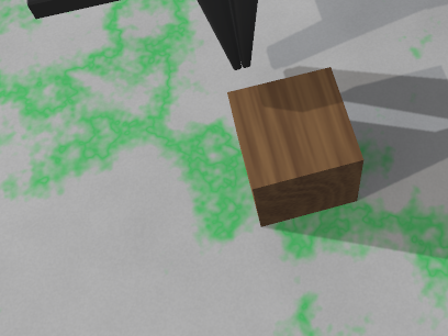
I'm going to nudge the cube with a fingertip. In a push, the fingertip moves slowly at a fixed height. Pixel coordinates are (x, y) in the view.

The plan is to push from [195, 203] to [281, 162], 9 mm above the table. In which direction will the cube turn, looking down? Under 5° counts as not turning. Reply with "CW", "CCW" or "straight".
straight
